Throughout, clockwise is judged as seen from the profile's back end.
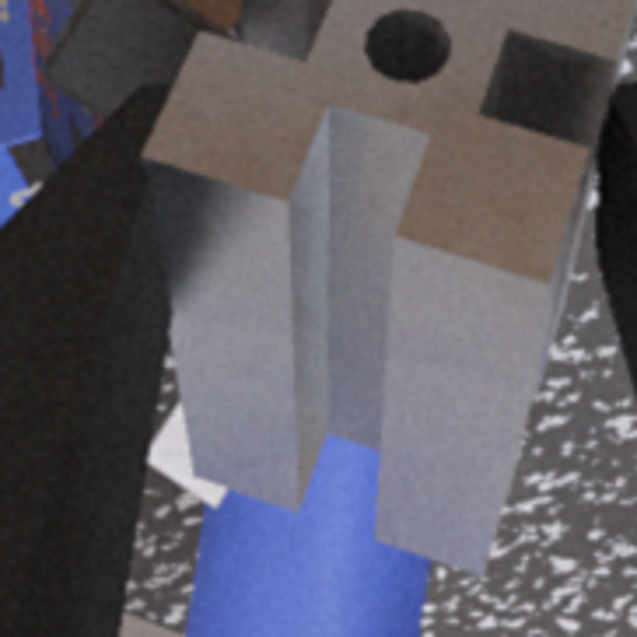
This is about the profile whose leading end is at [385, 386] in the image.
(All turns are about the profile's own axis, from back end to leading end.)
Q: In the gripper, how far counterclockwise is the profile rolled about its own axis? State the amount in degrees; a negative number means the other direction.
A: -20
